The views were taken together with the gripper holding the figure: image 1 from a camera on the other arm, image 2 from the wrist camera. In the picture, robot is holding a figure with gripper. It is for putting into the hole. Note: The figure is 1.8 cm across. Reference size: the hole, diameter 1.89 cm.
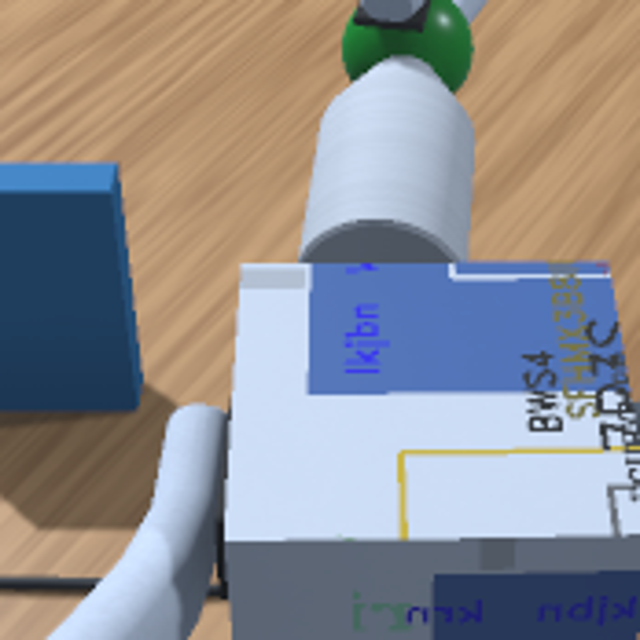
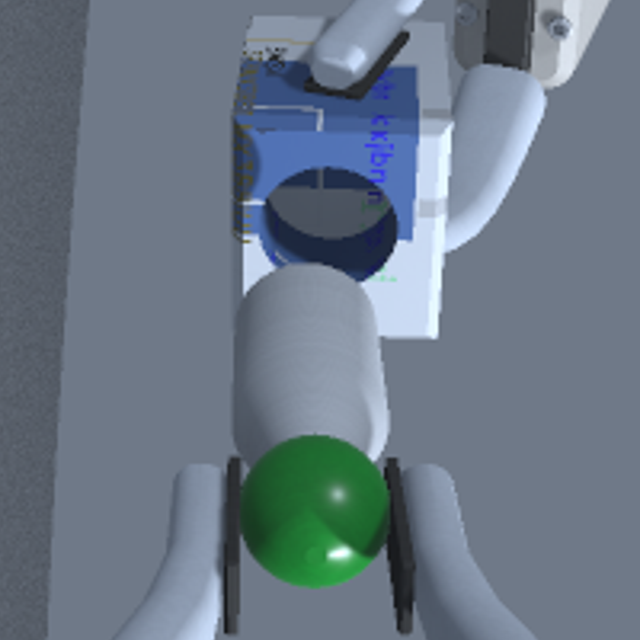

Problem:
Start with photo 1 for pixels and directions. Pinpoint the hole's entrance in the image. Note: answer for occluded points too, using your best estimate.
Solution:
x=431, y=376
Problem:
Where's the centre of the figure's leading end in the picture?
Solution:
x=380, y=285
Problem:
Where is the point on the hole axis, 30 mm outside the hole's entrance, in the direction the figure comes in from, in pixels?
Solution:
x=422, y=192
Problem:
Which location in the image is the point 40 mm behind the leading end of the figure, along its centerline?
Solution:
x=406, y=60
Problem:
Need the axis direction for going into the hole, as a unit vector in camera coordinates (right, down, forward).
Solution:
[0.04, 0.60, -0.80]
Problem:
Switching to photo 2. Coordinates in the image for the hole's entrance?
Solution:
x=328, y=229
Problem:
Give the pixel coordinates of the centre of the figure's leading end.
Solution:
x=305, y=325
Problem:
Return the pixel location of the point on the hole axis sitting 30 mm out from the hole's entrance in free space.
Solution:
x=320, y=352
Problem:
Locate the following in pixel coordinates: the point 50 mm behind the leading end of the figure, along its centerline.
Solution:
x=316, y=553
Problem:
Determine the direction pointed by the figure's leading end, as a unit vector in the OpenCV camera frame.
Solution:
[-0.05, -0.44, 0.90]
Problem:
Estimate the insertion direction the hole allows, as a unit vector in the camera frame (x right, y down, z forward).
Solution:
[0.02, -0.52, 0.85]
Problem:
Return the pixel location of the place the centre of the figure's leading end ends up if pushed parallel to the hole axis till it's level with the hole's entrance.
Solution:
x=310, y=259
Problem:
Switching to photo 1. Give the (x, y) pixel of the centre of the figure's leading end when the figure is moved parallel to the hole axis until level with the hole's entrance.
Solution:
x=383, y=393
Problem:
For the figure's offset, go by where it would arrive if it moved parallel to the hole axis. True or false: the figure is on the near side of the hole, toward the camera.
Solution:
False
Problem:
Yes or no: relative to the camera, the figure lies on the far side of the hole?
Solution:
Yes
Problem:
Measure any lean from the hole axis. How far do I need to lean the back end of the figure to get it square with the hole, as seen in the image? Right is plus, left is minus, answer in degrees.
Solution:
-5.4°
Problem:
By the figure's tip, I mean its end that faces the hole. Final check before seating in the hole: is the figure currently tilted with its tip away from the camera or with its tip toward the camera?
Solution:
It is tilted with its tip 3.3° away from the camera.
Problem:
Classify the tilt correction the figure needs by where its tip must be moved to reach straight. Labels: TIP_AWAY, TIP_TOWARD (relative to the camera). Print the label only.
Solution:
TIP_TOWARD
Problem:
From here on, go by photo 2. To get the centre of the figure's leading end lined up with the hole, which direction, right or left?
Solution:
right
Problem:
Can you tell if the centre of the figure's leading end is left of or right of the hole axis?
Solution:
left
